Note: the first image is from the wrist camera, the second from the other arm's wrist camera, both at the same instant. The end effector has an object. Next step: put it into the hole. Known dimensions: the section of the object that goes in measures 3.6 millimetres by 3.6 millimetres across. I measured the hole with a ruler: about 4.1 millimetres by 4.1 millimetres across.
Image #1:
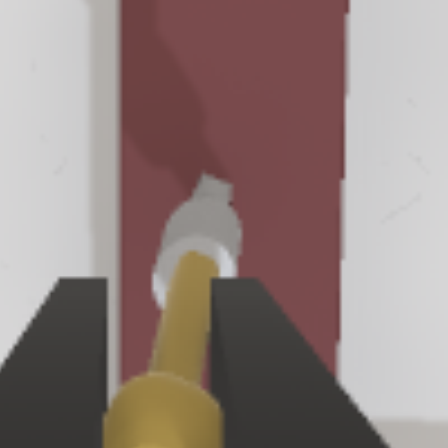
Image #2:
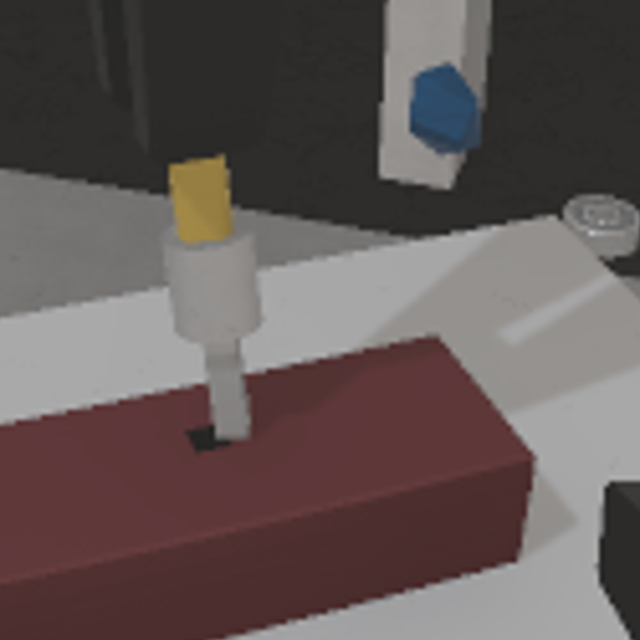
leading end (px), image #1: [211, 192]
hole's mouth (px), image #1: [211, 216]
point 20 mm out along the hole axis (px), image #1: [220, 272]
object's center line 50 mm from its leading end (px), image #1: [168, 402]
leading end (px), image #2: [233, 429]
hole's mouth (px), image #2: [208, 438]
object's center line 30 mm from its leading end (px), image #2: [199, 181]
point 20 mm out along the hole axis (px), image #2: [207, 285]
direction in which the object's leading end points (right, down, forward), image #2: [0.13, 0.87, 0.48]
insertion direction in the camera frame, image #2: [0.01, 0.83, 0.56]
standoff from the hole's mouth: 0 mm
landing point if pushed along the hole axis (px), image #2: [233, 432]
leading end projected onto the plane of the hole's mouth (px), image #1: [211, 191]

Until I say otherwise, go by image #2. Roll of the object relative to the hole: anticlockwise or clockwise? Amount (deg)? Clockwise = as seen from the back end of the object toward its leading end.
Unclear from this view: probably between 34° clockwise and 1° clockwise. I'd look again from closer, or from another side.

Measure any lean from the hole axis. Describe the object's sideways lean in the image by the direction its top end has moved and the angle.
Left, 7°

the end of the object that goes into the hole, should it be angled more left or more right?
left

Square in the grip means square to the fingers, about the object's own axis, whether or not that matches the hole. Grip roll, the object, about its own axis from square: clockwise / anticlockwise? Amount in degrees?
Can't tell exactly from this view: somewhere between 28° clockwise and 6° anticlockwise. I'd look again from closer, or from another side.

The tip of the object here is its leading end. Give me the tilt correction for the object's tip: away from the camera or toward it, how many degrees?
Away from the camera, 5°

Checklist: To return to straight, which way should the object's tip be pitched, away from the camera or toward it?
The tip should be pitched 5° away from the camera.

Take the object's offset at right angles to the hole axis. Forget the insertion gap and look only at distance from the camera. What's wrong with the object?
Too far from the camera.

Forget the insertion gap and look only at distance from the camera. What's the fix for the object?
Move it toward the camera.
